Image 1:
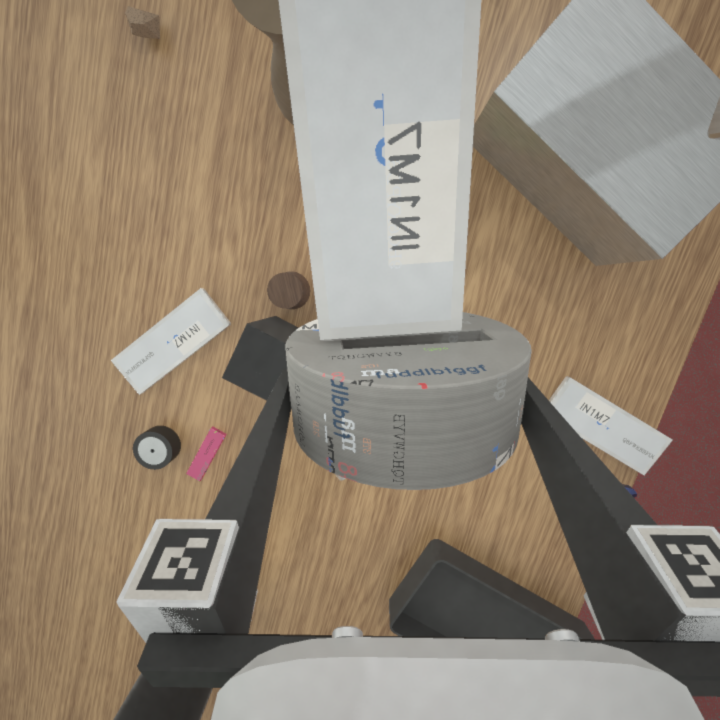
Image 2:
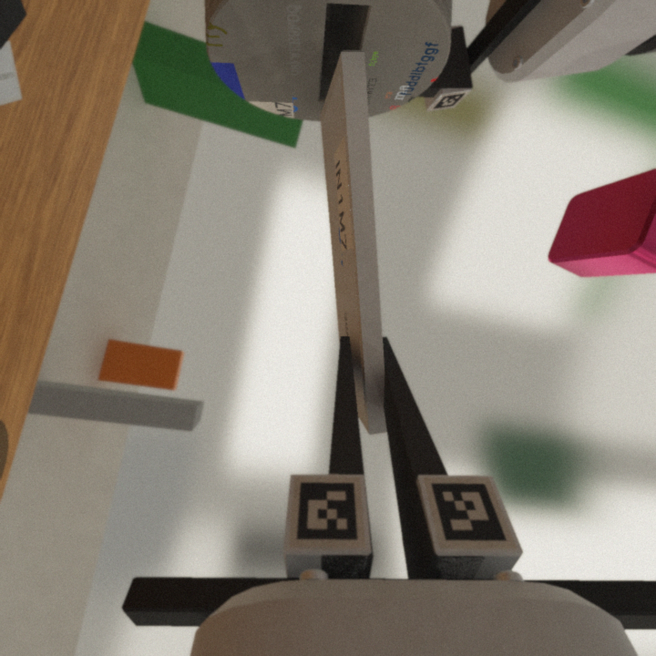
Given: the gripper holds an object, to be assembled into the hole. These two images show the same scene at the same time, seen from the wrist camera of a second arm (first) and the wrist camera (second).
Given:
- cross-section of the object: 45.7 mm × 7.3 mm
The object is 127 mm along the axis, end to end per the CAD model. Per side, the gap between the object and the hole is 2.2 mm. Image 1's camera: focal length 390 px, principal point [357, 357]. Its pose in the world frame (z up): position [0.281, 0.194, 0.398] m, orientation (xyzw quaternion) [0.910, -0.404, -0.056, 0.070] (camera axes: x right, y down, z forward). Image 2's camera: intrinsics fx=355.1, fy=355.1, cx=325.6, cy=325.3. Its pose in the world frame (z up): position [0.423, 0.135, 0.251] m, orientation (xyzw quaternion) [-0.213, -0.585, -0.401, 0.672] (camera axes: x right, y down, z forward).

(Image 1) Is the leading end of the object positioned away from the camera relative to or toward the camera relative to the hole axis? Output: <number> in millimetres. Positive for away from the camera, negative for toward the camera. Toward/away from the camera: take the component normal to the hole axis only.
-2.6

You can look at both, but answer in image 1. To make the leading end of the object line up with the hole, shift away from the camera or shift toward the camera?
Away

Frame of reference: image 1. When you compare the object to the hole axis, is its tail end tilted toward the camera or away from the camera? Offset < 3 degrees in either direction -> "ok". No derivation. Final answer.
Toward

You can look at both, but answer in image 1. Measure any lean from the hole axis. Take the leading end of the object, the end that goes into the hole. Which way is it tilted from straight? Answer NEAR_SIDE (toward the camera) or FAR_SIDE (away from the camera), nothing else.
FAR_SIDE

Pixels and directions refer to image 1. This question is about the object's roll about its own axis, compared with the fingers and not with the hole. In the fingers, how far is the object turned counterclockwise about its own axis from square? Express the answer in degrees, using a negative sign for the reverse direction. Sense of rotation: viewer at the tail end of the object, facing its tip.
-9.3

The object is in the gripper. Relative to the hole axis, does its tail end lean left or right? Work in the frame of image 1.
Left

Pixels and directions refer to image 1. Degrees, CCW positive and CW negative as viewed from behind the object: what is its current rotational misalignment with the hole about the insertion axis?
-5.6°

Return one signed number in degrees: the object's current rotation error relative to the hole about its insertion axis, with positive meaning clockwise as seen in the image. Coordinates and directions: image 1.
5.6
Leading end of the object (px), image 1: [389, 333]
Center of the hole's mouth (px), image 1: [416, 338]
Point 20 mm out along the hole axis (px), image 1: [418, 278]
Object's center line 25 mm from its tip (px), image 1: [387, 258]
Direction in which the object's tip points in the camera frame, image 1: [0.07, 0.89, 0.46]
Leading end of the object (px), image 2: [338, 85]
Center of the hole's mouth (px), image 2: [339, 63]
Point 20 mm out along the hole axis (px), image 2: [338, 125]
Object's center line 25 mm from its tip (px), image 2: [343, 157]
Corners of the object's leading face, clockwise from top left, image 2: [343, 50], [359, 50], [334, 111], [322, 111]
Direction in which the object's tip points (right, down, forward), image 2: [-0.09, -0.98, -0.17]
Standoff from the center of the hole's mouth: 2.3 mm
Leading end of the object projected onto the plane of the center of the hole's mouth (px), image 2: [338, 79]
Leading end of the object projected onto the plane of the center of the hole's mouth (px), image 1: [389, 340]
